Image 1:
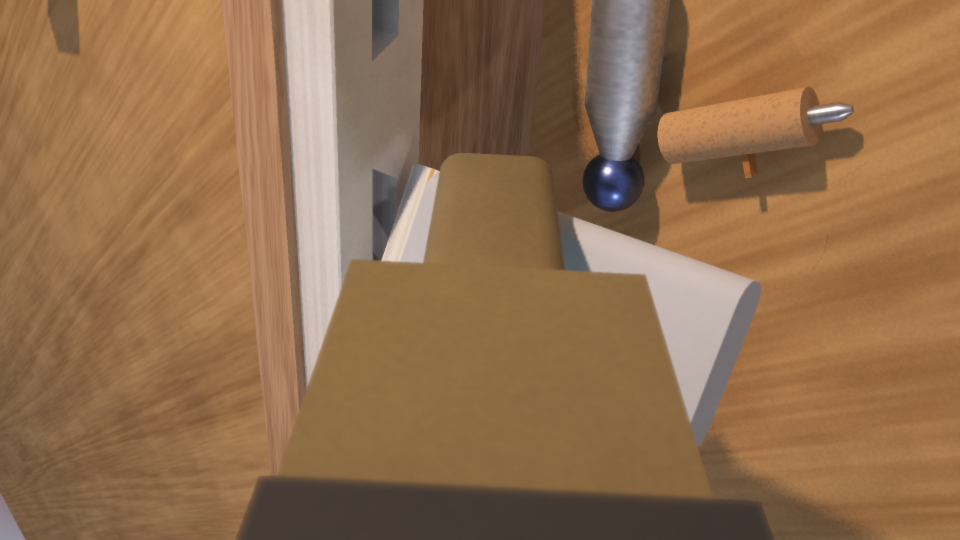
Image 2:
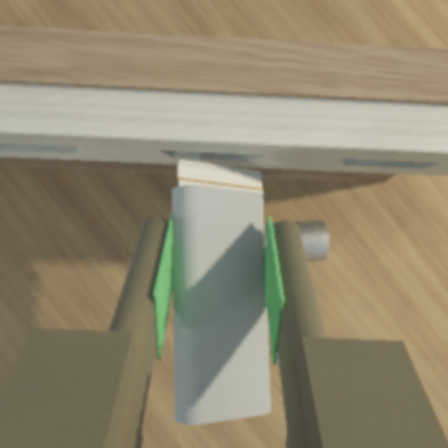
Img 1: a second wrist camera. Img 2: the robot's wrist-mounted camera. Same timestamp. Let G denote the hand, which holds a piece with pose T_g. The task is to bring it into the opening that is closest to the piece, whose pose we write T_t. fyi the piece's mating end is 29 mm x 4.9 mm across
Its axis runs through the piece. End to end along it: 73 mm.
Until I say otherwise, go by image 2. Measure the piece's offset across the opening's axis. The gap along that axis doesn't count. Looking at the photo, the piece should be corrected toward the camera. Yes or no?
Yes

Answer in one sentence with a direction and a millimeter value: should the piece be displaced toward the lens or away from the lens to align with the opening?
It should be displaced 1.4 mm toward the lens.

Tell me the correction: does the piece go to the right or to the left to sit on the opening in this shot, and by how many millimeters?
To the left, 1.9 millimeters

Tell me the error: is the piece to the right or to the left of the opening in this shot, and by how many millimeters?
To the right, 1.9 millimeters

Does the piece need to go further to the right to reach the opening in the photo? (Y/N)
N

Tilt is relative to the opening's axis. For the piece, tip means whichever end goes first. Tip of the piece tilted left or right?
Left

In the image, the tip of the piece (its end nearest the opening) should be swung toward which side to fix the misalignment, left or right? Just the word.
right

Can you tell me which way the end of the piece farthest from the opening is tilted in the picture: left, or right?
Right
